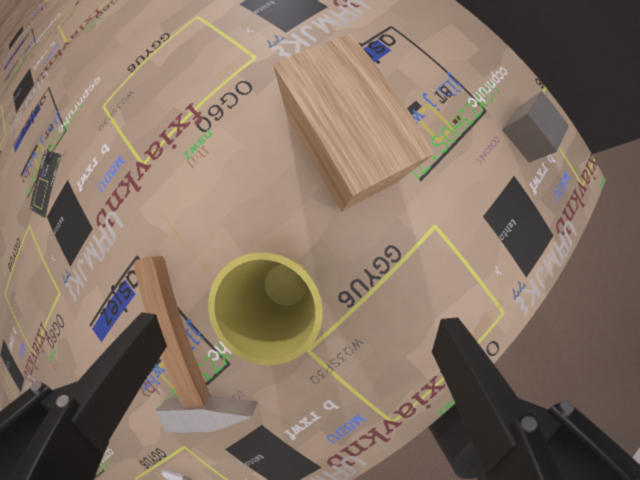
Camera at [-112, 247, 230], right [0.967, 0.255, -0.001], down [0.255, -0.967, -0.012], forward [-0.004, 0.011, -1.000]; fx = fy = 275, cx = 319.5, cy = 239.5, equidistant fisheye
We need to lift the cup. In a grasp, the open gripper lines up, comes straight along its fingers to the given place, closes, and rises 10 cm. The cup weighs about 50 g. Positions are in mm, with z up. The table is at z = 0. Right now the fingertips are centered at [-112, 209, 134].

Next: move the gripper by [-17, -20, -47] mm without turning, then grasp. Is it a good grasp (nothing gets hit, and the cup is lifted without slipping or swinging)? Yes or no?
Yes

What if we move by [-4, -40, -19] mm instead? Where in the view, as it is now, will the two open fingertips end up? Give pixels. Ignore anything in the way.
[169, 384] and [385, 397]

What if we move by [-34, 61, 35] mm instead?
[73, 147] and [428, 118]
